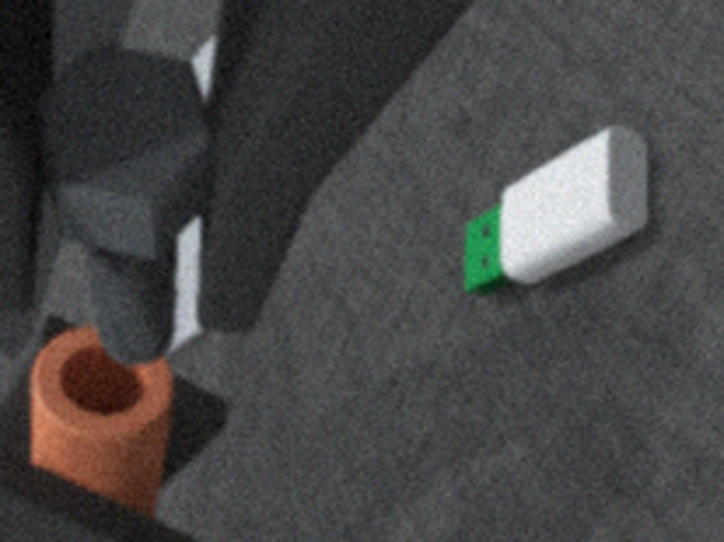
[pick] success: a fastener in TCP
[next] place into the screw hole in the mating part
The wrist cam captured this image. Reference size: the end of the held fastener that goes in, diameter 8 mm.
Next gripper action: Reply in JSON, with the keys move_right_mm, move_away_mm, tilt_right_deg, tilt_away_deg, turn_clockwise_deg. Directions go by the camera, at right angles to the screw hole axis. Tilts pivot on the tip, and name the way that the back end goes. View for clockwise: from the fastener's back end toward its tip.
{"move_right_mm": -3.0, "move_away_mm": 0.0, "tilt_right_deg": 4, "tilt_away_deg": 18, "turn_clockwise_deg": 0}
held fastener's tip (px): [137, 330]
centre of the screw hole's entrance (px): [103, 379]
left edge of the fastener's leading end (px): [98, 327]
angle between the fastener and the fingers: 15°
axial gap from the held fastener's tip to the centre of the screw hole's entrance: 8.4 mm
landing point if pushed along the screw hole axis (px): [131, 382]
